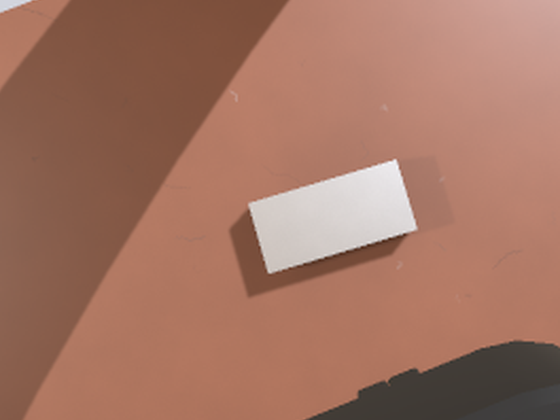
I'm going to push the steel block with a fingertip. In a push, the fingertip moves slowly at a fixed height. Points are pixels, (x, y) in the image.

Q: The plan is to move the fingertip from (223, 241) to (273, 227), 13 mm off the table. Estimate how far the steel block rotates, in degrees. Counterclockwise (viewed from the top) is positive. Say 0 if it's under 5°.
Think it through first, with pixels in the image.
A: In the image, it goes mostly right.
The center of mass is at (332, 215).
The push's line passes through the center of mass.
Pushing right, through the center of mass, slides it with almost no turn.
Answer: 0
